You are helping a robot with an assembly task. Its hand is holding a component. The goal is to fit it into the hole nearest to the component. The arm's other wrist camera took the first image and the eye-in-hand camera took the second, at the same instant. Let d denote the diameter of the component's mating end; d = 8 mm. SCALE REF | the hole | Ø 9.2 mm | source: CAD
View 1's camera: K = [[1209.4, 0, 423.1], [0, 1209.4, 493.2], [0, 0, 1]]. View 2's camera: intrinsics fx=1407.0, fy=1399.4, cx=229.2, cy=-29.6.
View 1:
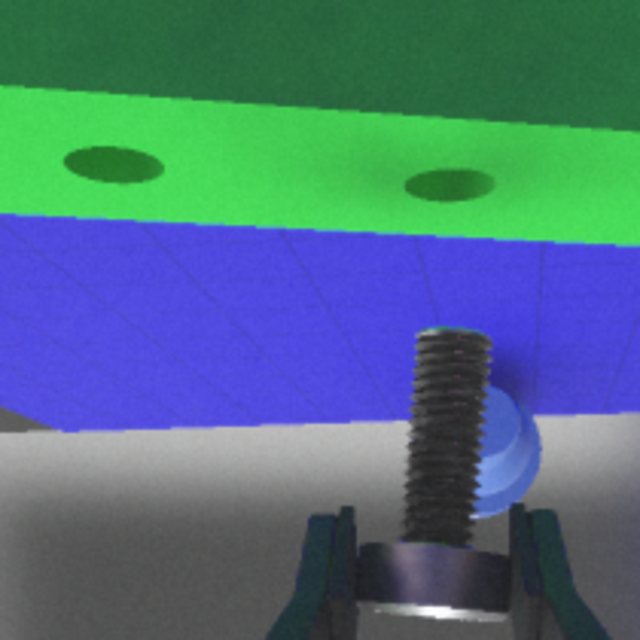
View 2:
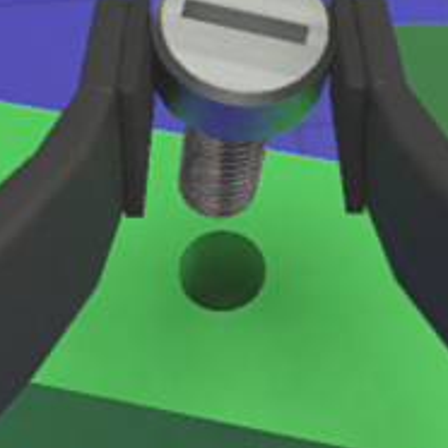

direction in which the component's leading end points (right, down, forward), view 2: [-0.09, 0.60, 0.80]
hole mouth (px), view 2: (222, 270)
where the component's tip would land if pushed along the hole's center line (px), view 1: (451, 193)
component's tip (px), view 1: (454, 336)
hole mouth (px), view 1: (450, 186)
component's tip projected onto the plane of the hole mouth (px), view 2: (220, 250)
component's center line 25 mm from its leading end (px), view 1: (433, 586)
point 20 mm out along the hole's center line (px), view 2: (217, 178)
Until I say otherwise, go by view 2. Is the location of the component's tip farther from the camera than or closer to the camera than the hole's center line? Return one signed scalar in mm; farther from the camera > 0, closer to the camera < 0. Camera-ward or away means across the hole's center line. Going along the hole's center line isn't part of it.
2.2
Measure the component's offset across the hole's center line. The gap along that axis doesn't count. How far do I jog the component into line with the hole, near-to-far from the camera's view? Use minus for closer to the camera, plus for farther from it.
-2.2 mm
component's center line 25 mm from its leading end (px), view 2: (241, 41)
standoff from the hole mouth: 14.7 mm
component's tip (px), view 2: (217, 184)
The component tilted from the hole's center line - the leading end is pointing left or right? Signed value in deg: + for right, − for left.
-6
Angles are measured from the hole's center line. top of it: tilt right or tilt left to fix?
left
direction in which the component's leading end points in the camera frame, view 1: [0.09, -0.99, 0.11]
